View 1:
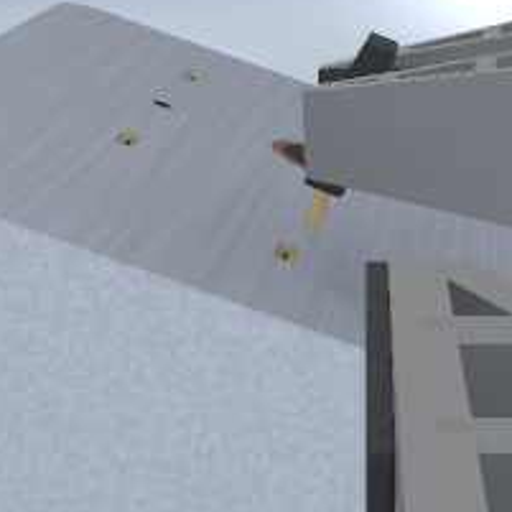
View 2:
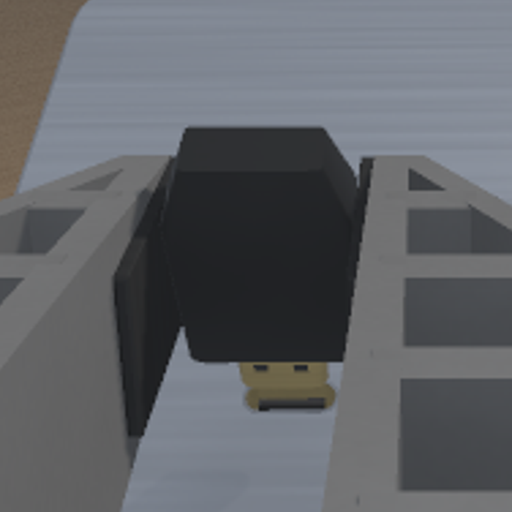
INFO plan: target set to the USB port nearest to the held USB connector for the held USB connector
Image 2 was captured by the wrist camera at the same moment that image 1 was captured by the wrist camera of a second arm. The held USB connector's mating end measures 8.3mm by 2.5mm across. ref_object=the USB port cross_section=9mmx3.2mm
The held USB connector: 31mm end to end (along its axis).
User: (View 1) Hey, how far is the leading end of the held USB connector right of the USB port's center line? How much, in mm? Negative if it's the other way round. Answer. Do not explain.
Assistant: 2.3
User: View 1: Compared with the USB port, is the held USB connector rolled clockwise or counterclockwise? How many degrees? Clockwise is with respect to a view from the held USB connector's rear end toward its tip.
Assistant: clockwise, 1°
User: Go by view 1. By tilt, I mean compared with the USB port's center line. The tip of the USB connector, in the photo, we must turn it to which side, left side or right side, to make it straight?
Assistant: right
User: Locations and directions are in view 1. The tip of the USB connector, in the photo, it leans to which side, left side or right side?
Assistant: left
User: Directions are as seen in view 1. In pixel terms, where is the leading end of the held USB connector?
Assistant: [311, 220]
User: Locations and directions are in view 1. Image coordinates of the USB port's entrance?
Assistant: [285, 252]
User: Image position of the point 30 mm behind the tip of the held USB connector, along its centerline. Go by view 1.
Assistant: [379, 49]
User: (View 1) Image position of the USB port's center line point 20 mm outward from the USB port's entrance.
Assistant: [325, 137]
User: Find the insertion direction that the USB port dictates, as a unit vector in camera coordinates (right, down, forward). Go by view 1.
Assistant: [-0.32, 0.92, 0.22]
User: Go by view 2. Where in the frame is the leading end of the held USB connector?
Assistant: [285, 377]
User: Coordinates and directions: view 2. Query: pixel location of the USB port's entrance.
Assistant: [290, 396]
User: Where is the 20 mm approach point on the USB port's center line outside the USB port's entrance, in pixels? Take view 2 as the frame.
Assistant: [275, 264]
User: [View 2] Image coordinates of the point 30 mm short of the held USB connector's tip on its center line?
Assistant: [253, 159]
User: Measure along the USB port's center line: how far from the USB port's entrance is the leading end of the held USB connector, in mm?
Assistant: 6.4 mm
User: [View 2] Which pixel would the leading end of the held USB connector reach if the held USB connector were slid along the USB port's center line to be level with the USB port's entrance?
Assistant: [290, 416]
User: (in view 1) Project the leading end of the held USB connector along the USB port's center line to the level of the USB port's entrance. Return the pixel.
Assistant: [299, 256]
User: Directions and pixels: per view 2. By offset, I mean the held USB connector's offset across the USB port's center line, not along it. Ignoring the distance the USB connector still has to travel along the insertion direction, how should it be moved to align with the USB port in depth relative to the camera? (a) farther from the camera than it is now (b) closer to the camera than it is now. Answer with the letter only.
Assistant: a
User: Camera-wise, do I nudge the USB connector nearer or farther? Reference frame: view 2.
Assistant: farther
